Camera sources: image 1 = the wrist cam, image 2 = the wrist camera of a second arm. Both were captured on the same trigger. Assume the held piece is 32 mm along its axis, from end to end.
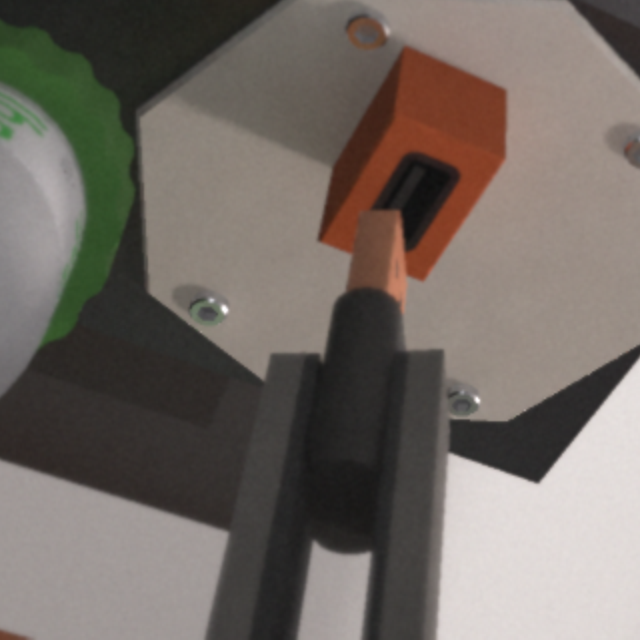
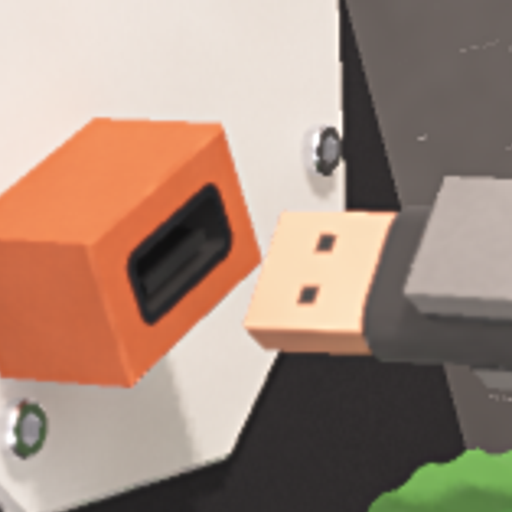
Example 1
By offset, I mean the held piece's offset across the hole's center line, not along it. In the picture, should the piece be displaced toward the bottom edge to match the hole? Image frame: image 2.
No
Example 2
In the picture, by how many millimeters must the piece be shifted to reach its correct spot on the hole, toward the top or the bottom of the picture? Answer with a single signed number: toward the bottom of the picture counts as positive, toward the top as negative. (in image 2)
-1.9 mm
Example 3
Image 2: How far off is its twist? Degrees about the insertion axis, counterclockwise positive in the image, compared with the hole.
+29
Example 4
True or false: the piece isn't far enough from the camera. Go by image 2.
False
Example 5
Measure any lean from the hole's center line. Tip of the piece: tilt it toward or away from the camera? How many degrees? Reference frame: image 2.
Away, 2°
